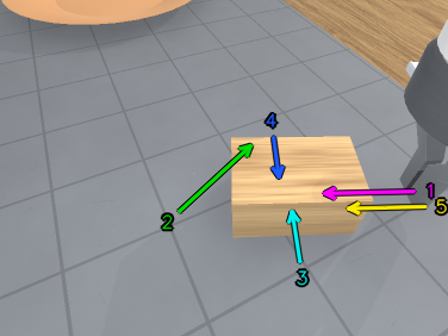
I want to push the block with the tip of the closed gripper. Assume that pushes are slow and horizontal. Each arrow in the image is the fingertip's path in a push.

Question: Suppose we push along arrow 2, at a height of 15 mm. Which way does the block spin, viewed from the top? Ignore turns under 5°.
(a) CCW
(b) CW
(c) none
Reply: b
